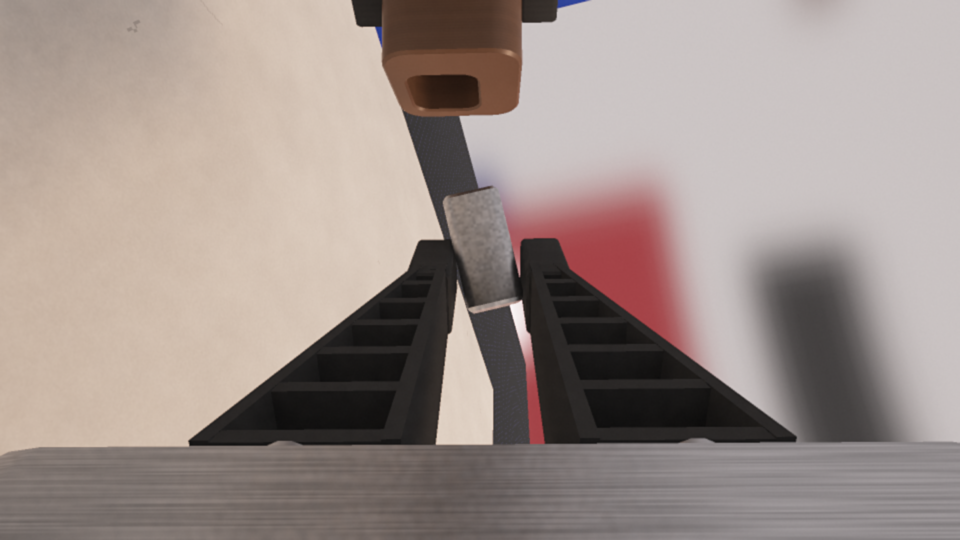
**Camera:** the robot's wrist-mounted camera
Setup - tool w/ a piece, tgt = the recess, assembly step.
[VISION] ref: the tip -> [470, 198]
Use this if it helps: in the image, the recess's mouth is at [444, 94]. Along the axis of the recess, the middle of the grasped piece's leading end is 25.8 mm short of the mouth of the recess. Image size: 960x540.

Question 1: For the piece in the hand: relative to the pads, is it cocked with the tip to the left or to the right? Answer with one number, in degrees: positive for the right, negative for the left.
-13
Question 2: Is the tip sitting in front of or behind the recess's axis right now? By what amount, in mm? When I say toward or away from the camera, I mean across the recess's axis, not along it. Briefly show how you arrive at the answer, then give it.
Tip at [470, 198], recess at [444, 94]
Gap along the axis ≈ 25.8 mm
Pushed straight in, it lands at [469, 89]
Its miss has a component of 4.8 px toward the viewer
Scale that way ≈ 1.77 px/mm
Offset = 4.8 / 1.77 = 2.7 mm
=> 2.7 mm in front
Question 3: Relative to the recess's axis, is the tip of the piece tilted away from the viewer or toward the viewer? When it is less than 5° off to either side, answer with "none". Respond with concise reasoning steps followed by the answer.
If it were straight, the piece would be seen about 77° from end-on
It's seen about 77° from end-on
Its back end leans 77 - 77 = 0°
=> none
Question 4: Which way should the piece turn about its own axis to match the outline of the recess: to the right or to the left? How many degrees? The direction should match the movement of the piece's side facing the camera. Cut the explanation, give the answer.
1° left
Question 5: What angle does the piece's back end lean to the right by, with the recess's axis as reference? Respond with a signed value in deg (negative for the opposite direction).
+13
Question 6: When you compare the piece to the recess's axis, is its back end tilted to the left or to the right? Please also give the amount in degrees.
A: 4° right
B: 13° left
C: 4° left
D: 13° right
D
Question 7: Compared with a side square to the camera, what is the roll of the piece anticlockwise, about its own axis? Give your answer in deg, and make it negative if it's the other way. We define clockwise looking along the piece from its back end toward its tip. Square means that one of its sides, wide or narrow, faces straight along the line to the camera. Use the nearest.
-1
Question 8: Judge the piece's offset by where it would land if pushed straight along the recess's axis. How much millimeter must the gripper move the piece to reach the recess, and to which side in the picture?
5.9 mm to the left
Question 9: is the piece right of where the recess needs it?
yes
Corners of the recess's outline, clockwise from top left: [404, 76], [477, 75], [480, 109], [417, 111]
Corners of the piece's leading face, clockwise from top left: [445, 196], [493, 184], [493, 200], [449, 210]
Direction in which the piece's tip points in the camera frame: [-0.23, -0.97, 0.11]
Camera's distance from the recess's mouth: 14.2 cm
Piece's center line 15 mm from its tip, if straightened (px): [471, 263]
